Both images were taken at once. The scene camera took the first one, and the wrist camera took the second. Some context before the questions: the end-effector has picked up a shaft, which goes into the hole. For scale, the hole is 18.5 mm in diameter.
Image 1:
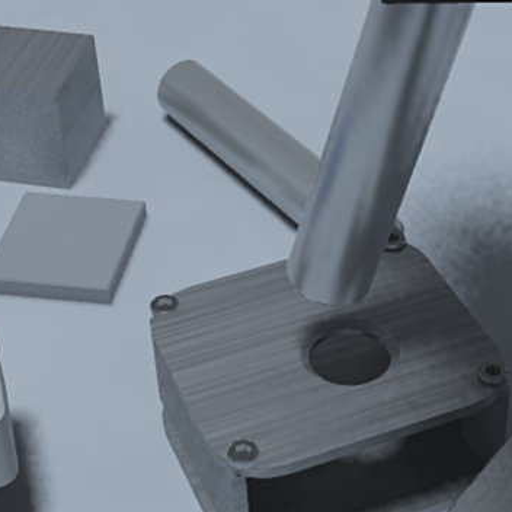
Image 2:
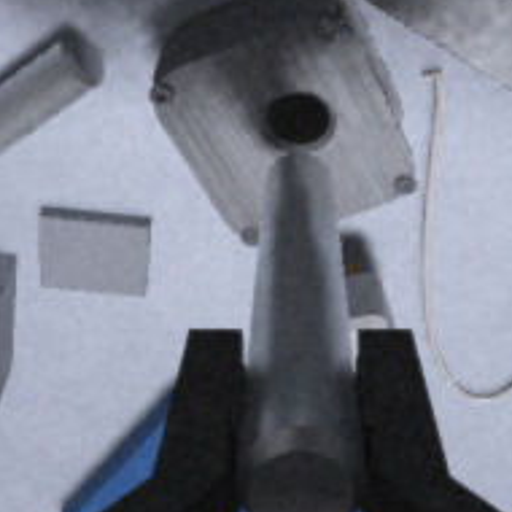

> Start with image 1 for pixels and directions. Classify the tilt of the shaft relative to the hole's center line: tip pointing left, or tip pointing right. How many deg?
Left, 15.8°
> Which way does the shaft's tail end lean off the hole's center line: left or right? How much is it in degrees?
Right, 15.8°
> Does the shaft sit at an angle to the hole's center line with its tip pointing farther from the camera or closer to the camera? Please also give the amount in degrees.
Farther, 0.3°
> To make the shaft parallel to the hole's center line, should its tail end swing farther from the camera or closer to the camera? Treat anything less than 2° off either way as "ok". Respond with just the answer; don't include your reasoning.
ok
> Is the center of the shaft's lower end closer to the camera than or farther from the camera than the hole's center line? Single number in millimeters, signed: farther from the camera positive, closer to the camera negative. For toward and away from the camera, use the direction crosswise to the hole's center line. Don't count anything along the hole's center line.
-0.1
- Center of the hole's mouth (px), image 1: (350, 351)
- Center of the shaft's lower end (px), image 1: (325, 283)
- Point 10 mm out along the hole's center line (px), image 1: (349, 317)
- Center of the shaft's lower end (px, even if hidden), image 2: (298, 182)
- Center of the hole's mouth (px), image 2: (298, 122)
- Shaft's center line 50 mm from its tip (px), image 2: (299, 283)
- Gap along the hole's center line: 19.9 mm
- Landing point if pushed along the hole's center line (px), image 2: (298, 137)
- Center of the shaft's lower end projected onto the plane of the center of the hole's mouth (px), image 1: (327, 352)
